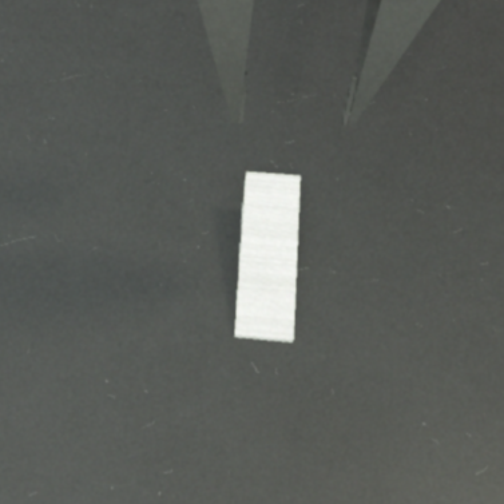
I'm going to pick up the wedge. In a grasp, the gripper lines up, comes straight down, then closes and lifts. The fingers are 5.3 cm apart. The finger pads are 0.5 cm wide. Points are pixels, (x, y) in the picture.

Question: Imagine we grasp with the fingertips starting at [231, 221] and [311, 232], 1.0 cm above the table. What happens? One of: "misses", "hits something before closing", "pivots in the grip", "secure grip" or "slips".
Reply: secure grip
